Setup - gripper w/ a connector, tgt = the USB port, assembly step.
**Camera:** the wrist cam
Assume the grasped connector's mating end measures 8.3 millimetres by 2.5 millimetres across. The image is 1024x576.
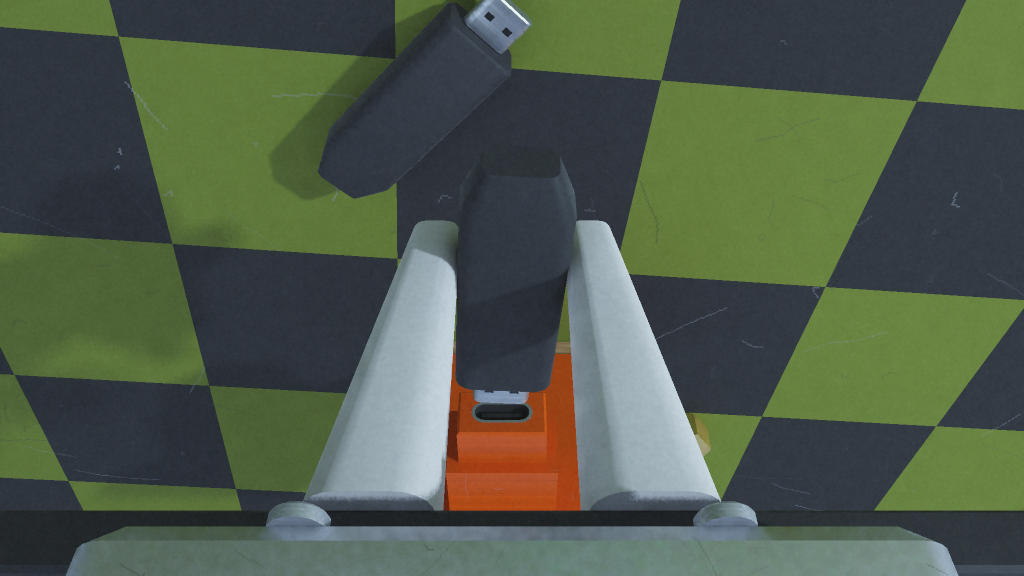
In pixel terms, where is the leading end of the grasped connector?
[500, 397]
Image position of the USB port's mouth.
[502, 412]
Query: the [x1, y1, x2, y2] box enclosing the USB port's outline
[475, 404, 529, 420]
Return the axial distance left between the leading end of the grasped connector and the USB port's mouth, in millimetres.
11.1 mm
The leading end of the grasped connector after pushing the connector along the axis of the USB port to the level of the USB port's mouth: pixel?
[501, 441]
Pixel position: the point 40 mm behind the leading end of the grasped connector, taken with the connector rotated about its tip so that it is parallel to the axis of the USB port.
[497, 181]
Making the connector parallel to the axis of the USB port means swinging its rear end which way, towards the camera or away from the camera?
Away
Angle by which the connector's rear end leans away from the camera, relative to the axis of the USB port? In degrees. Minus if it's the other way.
-3
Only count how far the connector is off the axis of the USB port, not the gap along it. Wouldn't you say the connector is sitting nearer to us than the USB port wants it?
Yes
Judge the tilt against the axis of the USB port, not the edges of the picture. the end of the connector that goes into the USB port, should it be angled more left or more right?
right
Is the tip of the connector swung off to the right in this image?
No.
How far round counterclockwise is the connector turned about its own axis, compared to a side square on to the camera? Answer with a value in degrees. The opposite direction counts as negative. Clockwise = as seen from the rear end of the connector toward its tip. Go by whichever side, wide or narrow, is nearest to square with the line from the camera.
4
